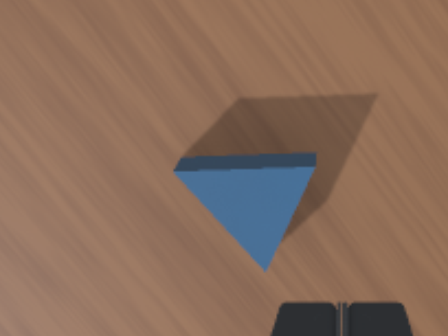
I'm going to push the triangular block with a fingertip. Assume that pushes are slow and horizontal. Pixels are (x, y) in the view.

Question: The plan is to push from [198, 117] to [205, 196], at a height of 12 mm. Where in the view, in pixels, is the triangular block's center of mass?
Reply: [253, 196]

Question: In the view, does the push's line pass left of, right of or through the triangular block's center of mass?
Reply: Left of it

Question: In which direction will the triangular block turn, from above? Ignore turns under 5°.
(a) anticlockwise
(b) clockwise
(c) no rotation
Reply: a
